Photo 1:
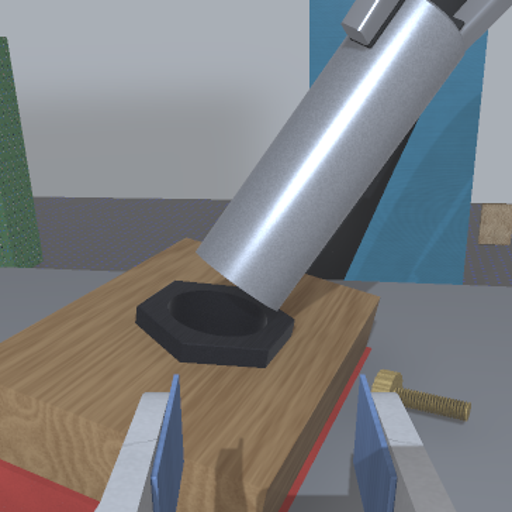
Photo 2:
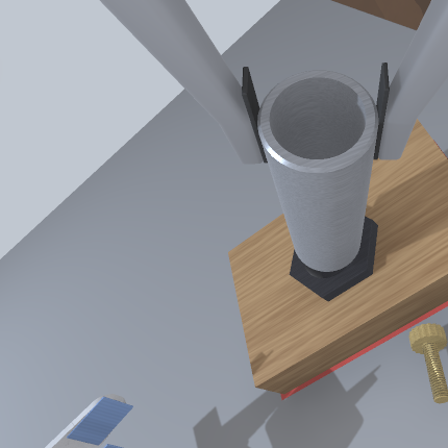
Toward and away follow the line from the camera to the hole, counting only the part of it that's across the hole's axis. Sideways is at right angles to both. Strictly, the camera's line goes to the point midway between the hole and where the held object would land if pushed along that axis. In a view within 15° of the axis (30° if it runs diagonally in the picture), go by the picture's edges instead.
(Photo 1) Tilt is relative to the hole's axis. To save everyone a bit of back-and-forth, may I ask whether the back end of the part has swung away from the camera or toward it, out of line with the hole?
Away
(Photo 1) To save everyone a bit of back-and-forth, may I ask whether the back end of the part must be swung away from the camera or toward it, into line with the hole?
Toward
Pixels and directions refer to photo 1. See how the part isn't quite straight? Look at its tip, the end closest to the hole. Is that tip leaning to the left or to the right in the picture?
Left
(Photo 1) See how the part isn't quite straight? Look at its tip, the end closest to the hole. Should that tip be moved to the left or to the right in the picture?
Right
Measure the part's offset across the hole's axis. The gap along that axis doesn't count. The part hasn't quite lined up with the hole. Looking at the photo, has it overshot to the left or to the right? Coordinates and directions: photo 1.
It has overshot to the right.
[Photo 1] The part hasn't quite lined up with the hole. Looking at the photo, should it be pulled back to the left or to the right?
It should be pulled back to the left.
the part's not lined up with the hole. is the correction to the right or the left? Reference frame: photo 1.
to the left
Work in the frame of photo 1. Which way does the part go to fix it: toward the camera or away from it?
Toward the camera, 3.6 mm.
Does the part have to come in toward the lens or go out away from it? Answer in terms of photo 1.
in
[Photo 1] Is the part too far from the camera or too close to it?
Too far from the camera, by 3.6 mm.
